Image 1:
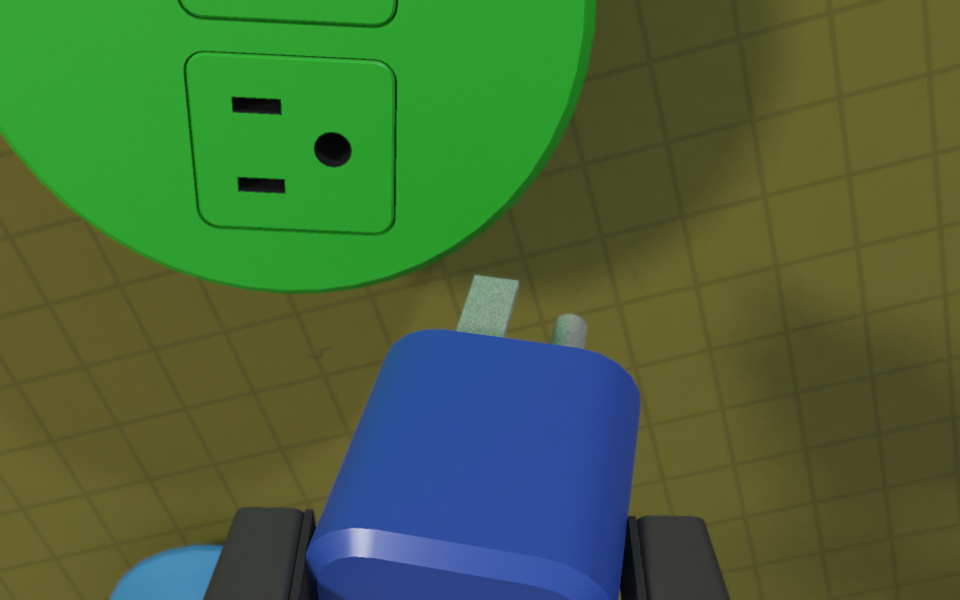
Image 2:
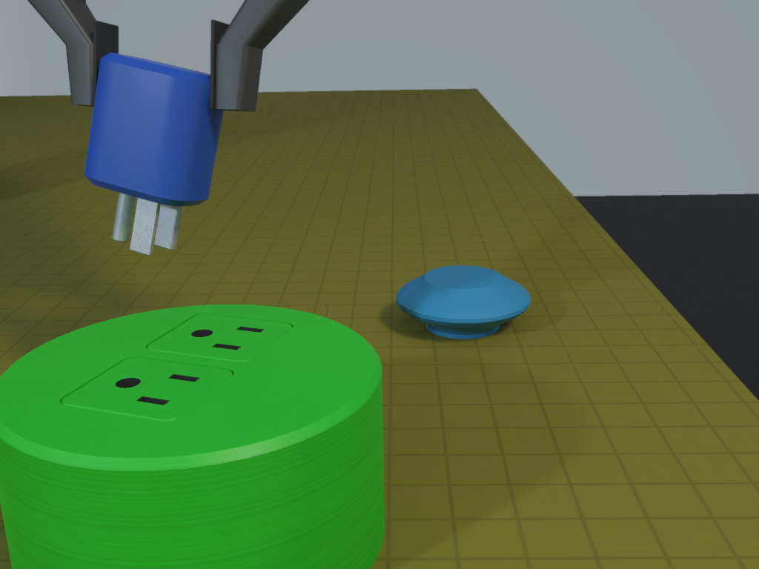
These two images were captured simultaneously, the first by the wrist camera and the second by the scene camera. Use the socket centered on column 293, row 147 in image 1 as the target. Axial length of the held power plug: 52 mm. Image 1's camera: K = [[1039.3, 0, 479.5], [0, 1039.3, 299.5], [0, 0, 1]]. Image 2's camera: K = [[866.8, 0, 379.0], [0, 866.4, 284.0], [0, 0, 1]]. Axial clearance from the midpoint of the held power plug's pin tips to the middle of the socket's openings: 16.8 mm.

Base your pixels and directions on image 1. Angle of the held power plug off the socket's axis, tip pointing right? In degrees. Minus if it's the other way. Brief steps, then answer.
Tip at (531, 319)
30 mm back along its center line: (491, 473)
If it were straight, that would be at (541, 449)
The difference has a component of 41.9 px left
At about 8.15 px/mm, that's 41.9 / 8.15 = 5.1 mm
Its back end leans asin(5.1 / 30) = 10° that way, so its tip points right
=> 10

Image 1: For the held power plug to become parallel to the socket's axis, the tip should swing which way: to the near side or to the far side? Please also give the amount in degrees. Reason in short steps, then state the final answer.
Tip at (531, 319)
30 mm back along its center line: (491, 473)
If it were straight, that would be at (541, 449)
The difference has a component of 35.0 px to the far side
At about 6.51 px/mm, that's 35.0 / 6.51 = 5.4 mm
Its back end leans asin(5.4 / 30) = 10° that way, so its tip points to the near side
=> 10° to the far side

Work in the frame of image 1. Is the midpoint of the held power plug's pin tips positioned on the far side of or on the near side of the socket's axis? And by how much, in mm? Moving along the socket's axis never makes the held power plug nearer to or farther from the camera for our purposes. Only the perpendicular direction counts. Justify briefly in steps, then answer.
Image 1: tip at (531, 319), socket at (293, 147)
Image 2: tip at (137, 245), socket at (221, 335)
Let g be the gap along the axis, d the offset away from image 1's camera, and s the offset to the right in image 1
s ≈ 38.0 mm
In image 1 it looks 9.2 mm out along the axis: 0.41 g + 0.87 d - 0.26 s = 9.2
In image 2 it looks 28.0 mm out along the axis: 0.93 g + 0.29 d + 0.22 s = 28.0
Solving: g = 16.7 mm, d = 14.0 mm
=> 14.0 mm to the far side

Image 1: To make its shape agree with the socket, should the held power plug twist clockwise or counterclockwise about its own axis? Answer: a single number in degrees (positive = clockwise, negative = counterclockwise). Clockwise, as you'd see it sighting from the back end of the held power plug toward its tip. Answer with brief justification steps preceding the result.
Across its tip, its midline runs from (475, 311) to (587, 326)
Matched to the socket, that would run from (475, 310) to (587, 328)
So it's rolled about 2° counterclockwise
=> 2
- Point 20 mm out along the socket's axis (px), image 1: (269, 204)
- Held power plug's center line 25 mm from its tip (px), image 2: (151, 161)
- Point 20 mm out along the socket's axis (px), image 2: (215, 262)
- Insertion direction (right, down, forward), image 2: [0.02, 0.95, 0.31]
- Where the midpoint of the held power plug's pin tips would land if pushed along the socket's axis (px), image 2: (143, 300)
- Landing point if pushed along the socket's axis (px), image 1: (526, 264)

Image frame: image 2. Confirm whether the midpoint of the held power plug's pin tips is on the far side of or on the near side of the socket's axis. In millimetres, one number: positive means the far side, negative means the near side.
35.2

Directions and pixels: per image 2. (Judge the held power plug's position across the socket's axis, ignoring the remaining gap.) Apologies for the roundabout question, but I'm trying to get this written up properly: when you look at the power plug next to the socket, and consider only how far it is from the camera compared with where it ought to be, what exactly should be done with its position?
Move it closer to the camera
